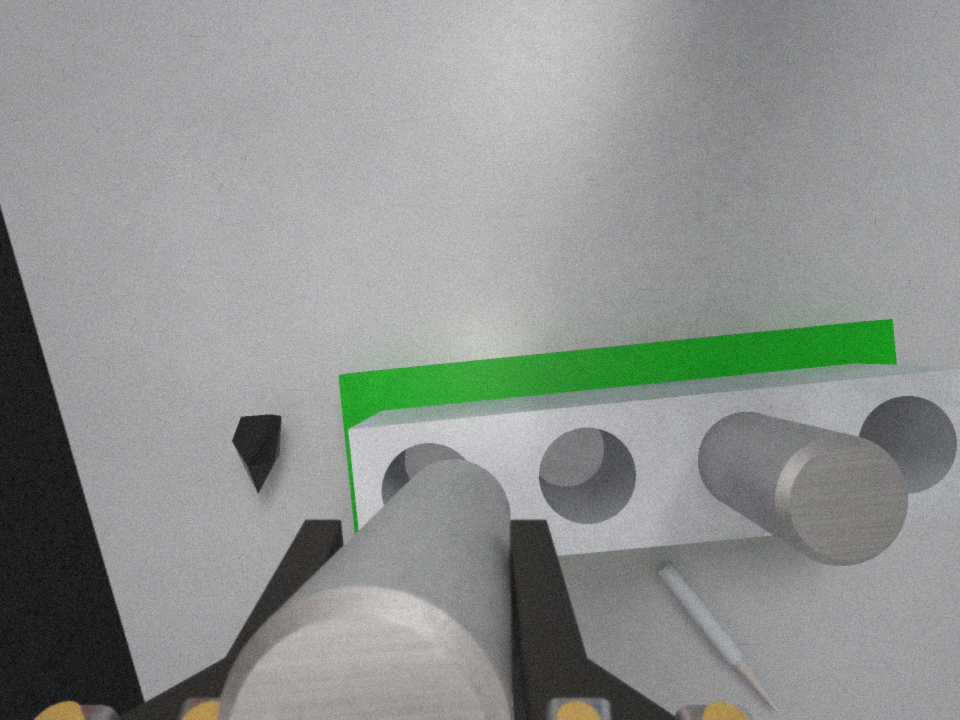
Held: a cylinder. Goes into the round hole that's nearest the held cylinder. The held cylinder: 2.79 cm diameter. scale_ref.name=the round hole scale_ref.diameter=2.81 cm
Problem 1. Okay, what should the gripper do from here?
Tilt the cylinder's tail end 2 deg to the right and 3 deg toward the bottom of the picture, pivoting on its leading end. Shift the cylinder 9 mm to the left. Then guide it straight in.

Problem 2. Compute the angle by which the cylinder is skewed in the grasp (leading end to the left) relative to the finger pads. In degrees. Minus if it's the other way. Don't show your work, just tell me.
-3

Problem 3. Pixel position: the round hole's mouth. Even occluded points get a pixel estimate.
[429, 491]

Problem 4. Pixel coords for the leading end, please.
[454, 514]

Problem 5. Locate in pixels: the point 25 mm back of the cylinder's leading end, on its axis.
[443, 542]

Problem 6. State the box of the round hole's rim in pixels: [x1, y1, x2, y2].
[381, 443, 477, 539]

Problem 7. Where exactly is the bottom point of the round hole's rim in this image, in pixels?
[429, 539]

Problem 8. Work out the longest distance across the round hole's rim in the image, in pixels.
96 px

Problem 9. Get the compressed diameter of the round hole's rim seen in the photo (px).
95 px

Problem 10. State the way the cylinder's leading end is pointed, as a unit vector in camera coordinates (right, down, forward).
[0.05, 0.04, 1.00]

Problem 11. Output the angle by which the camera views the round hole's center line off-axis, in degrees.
15 deg

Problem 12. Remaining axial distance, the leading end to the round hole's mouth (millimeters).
Hard to tell from nearly end-on: roughly 17 to 35 mm. A side view would settle it.

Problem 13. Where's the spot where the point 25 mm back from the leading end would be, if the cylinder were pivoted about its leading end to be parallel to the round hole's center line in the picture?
[447, 549]

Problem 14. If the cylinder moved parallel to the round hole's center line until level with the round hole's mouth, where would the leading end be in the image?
[459, 491]

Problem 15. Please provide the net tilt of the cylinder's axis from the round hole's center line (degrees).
4 deg
